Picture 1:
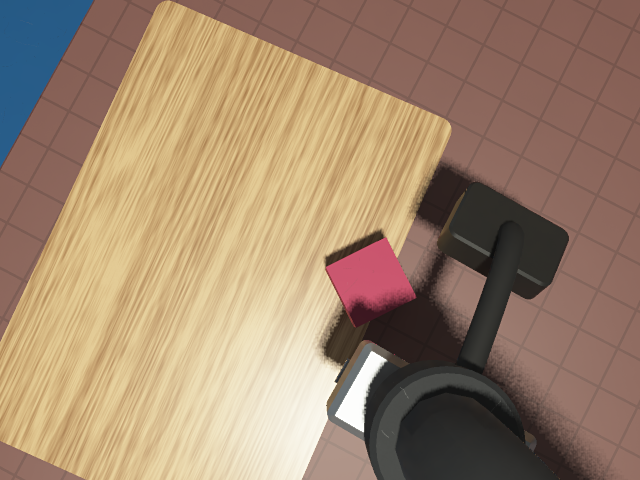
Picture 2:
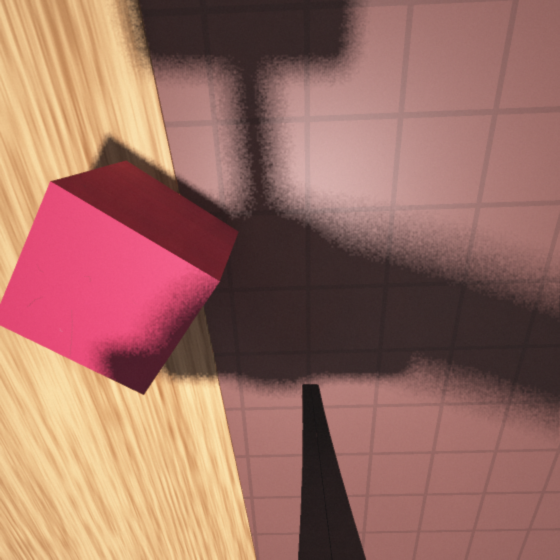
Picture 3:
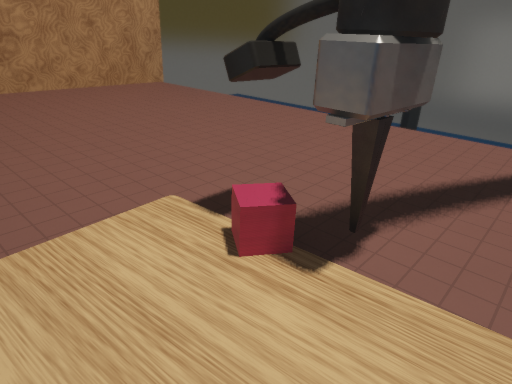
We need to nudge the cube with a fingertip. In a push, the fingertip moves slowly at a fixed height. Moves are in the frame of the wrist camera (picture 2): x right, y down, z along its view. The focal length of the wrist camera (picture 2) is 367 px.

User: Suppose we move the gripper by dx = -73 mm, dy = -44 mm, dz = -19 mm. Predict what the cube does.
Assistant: It slides, and turns clockwise by about 45° (seen from above).

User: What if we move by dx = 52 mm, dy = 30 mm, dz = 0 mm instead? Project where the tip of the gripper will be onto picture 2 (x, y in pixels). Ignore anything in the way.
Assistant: (433, 459)

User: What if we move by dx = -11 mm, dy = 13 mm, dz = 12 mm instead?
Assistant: (284, 409)

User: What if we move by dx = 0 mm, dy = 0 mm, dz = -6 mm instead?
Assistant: (311, 391)

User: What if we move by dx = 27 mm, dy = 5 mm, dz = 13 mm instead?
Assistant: (366, 390)
